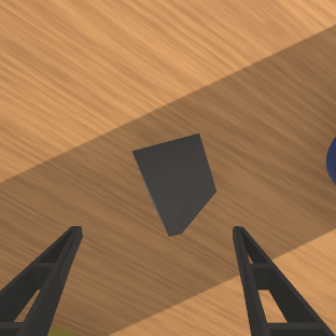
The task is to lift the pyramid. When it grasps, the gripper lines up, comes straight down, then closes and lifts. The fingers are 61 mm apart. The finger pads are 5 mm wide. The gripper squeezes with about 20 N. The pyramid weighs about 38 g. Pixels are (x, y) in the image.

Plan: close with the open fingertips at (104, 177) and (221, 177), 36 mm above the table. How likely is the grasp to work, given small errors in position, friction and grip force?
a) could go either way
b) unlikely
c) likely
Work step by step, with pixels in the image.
Way in: clear.
Between the pads: nothing. They close 3 mm to the side of it.
Answer: b
